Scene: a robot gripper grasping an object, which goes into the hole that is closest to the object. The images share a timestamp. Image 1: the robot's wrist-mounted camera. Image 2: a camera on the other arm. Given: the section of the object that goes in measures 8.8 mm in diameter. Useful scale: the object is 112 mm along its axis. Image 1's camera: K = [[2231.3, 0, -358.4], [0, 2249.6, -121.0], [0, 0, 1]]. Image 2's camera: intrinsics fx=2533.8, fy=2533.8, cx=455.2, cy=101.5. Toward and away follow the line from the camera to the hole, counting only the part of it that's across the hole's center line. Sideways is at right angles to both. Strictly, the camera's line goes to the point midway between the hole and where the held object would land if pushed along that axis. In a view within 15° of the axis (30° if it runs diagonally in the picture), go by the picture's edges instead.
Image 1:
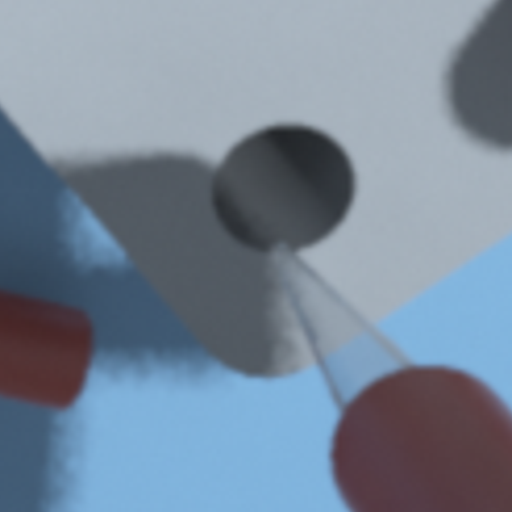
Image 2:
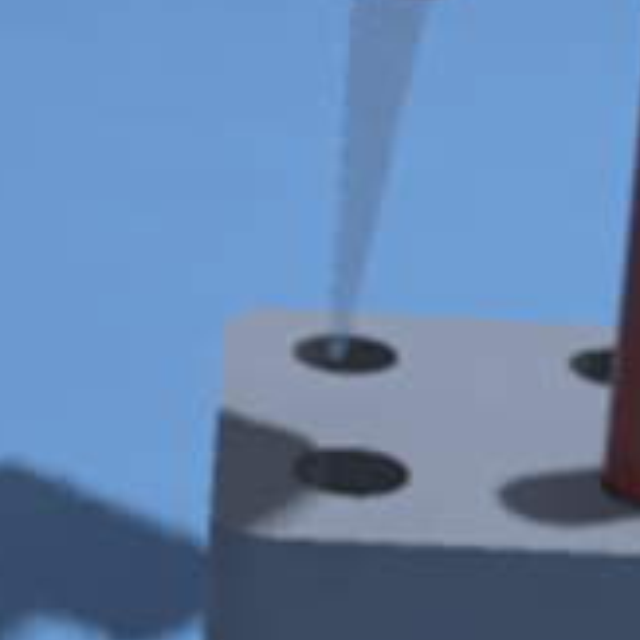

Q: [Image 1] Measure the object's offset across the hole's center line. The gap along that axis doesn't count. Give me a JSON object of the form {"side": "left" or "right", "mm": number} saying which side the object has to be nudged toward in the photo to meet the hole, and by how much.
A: {"side": "right", "mm": 3.1}
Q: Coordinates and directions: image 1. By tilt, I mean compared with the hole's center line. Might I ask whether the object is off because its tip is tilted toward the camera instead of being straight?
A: No
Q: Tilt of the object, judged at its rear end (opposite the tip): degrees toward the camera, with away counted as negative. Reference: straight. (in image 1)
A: 9°
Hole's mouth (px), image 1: (283, 189)
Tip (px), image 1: (280, 252)
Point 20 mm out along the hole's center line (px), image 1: (339, 291)
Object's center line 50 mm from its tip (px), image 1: (449, 489)
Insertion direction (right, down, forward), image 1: [0.03, -0.32, 0.95]
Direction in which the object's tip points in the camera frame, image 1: [0.05, -0.16, 0.99]
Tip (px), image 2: (335, 358)
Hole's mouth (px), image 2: (351, 471)
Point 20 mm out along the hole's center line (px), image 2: (363, 309)
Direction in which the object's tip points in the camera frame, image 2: [-0.16, 0.98, 0.14]
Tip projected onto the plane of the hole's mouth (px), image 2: (327, 462)
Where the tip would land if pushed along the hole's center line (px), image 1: (247, 189)
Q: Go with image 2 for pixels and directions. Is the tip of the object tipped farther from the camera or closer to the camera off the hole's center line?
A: Closer
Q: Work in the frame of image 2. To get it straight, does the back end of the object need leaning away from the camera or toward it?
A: Toward the camera
